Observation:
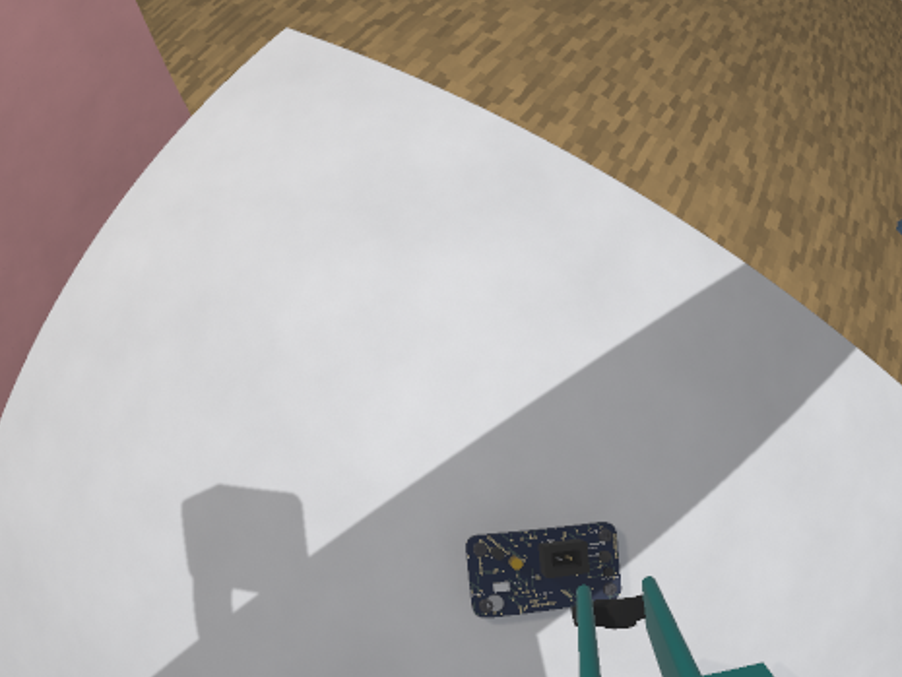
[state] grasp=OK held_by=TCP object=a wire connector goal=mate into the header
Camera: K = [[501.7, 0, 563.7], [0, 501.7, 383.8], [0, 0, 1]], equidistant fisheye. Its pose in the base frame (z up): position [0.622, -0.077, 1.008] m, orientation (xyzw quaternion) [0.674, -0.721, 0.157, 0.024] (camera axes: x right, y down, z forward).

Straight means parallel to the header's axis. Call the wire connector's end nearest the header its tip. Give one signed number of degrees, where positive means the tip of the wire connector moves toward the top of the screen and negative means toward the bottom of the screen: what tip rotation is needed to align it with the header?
12.4

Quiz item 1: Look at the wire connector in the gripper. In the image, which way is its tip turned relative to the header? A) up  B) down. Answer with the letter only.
B

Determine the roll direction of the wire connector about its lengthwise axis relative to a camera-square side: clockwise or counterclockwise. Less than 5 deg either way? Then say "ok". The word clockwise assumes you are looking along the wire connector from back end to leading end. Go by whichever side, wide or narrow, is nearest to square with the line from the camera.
Counterclockwise

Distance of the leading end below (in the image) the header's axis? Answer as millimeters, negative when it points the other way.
13.4

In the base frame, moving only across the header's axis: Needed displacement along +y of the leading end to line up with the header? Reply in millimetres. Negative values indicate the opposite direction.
-3.3

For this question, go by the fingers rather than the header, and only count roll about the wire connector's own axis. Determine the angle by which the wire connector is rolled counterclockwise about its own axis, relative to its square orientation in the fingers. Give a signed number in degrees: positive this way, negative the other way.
6.6

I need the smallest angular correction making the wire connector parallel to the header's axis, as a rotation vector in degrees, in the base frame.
[-20, -11, 0]

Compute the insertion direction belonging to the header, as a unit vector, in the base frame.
[0.00, 0.00, -1.00]

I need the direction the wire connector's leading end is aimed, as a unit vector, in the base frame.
[-0.18, 0.35, -0.92]

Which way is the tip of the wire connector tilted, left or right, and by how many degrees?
Left, 19.2 degrees

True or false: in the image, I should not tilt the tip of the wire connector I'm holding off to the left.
True

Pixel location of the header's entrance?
[566, 559]

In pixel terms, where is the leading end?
[585, 612]

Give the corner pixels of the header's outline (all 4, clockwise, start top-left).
[551, 552], [580, 549], [582, 566], [553, 570]

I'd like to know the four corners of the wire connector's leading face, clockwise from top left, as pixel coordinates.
[569, 607], [597, 599], [601, 618], [574, 626]

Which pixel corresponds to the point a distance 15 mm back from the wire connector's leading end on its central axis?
[614, 612]

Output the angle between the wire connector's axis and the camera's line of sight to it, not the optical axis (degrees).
35.4

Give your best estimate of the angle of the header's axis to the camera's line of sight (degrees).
16.8

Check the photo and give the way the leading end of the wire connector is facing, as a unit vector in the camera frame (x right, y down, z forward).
[-0.54, 0.37, 0.75]

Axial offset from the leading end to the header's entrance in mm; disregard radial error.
Can't tell exactly from this far: about 25 to 46 mm. A closer look would help.

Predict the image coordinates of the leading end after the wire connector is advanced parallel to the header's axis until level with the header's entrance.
[561, 592]

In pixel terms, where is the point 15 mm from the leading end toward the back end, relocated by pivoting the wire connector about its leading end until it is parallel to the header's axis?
[600, 624]
